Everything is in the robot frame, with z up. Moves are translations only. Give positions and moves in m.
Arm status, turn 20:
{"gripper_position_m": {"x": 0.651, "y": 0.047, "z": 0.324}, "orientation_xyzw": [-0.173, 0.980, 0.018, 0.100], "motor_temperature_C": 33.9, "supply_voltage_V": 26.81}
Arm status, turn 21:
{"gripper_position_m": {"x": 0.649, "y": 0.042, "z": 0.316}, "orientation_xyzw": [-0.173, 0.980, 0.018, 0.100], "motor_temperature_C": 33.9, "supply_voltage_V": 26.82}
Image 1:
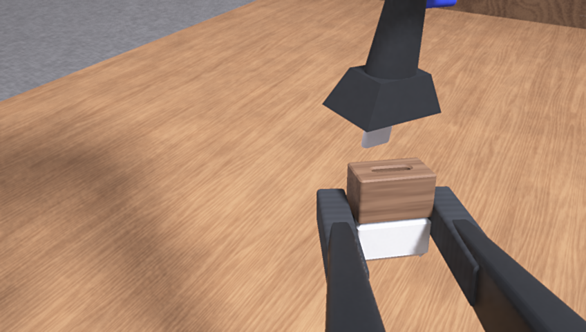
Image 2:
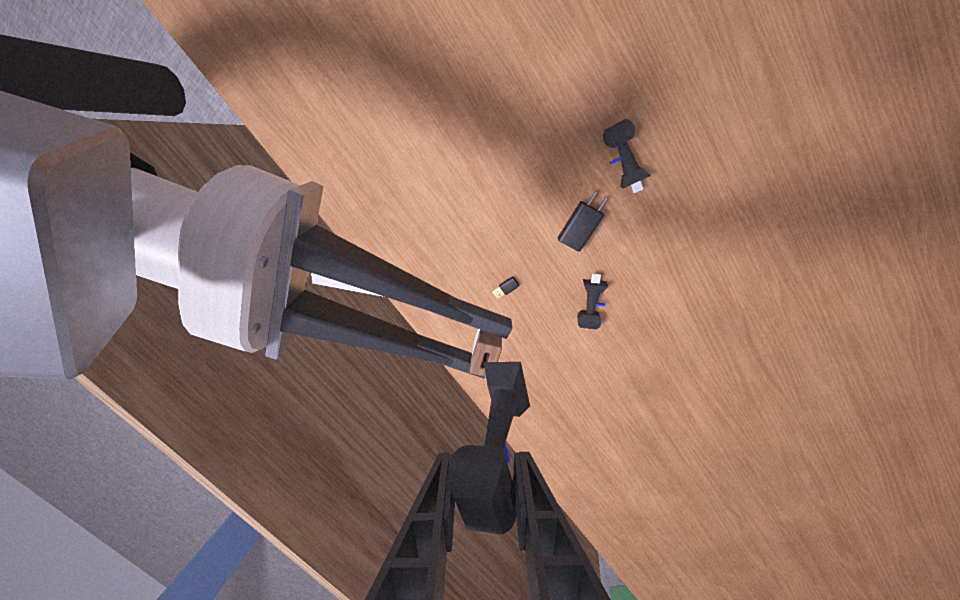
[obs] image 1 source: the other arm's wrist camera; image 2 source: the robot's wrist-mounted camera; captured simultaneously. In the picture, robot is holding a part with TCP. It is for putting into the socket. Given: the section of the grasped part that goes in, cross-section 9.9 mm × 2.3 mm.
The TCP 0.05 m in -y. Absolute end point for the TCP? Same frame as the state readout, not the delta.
{"x": 0.649, "y": -0.008, "z": 0.316}
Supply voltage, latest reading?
26.82 V
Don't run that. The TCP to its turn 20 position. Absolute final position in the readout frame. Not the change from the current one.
{"x": 0.651, "y": 0.047, "z": 0.324}
